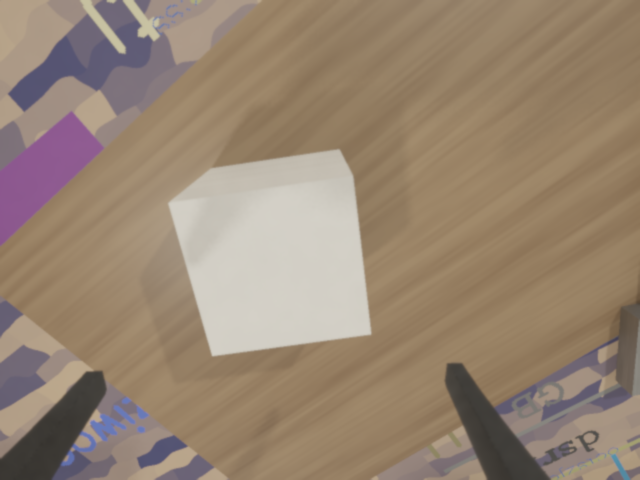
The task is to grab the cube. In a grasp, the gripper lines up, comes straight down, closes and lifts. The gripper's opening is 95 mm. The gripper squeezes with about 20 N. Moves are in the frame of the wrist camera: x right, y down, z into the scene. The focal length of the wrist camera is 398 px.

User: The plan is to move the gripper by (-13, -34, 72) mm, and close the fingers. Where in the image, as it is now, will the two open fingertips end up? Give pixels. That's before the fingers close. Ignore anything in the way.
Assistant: (161, 250) and (367, 246)

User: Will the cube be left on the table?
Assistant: No
